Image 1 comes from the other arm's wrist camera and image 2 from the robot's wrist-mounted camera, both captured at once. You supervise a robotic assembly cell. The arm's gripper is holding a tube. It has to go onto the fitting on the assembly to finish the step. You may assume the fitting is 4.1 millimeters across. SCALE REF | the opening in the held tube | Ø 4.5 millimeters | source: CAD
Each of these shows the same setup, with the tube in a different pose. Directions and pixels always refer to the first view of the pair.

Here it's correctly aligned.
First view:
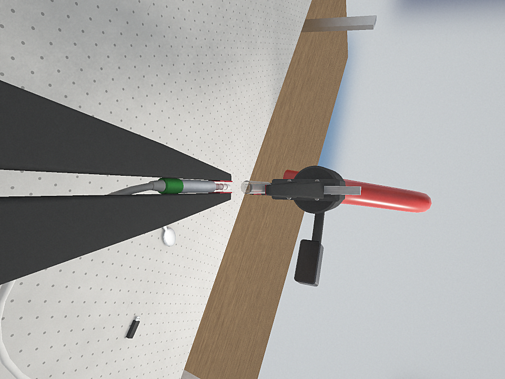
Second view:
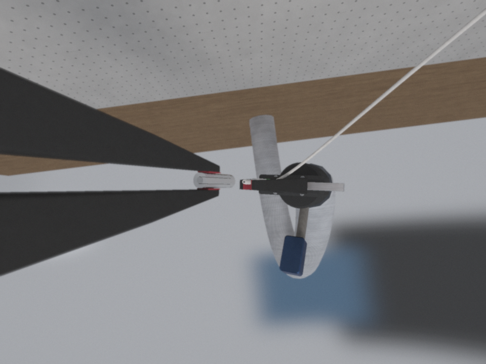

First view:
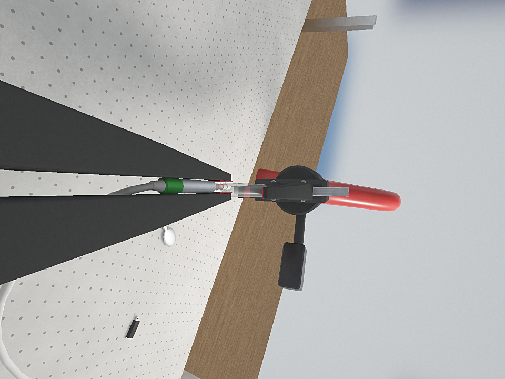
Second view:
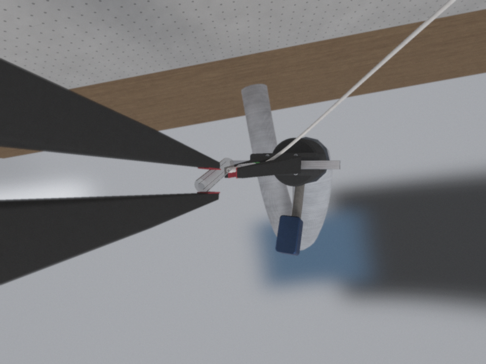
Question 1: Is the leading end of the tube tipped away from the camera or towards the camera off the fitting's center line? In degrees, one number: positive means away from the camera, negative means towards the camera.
18

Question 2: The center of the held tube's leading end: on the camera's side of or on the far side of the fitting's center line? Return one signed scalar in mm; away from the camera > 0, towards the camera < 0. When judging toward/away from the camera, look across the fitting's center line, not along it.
4.9

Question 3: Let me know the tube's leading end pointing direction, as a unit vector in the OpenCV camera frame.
[-0.69, -0.02, -0.72]
